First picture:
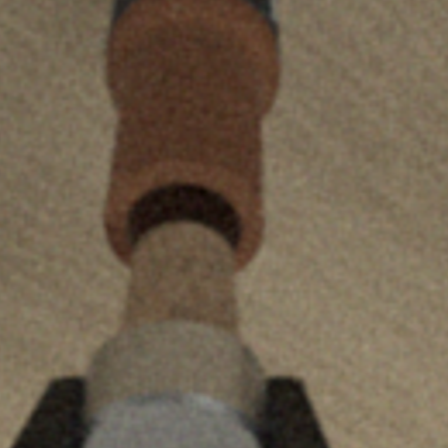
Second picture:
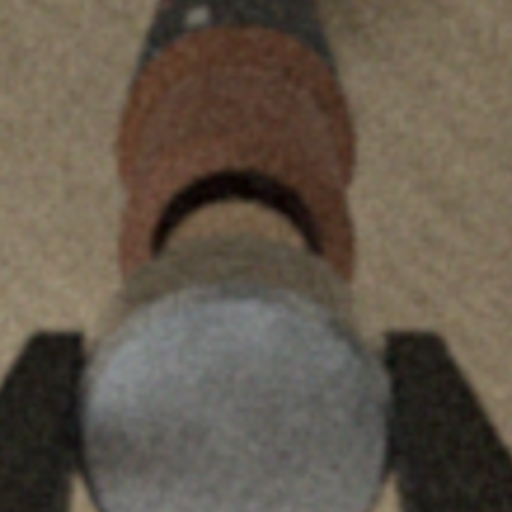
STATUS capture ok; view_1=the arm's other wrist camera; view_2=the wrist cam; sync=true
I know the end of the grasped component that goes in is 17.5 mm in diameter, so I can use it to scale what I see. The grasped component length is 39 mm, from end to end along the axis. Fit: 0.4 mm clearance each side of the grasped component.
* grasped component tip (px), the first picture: [183, 261]
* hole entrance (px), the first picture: [183, 230]
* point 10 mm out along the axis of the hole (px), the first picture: [181, 273]
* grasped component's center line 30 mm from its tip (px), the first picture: [175, 411]
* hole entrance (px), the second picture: [237, 253]
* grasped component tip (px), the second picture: [235, 275]
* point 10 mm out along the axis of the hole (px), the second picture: [237, 285]
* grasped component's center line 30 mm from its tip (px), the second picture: [234, 396]
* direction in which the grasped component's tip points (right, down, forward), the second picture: [0.00, -0.25, 0.97]
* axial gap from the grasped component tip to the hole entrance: 0.73 cm
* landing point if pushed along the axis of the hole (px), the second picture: [235, 252]
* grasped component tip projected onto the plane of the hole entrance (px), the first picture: [185, 230]
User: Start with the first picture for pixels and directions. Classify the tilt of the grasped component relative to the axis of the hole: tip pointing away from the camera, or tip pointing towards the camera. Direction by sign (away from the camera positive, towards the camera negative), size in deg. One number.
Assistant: 0
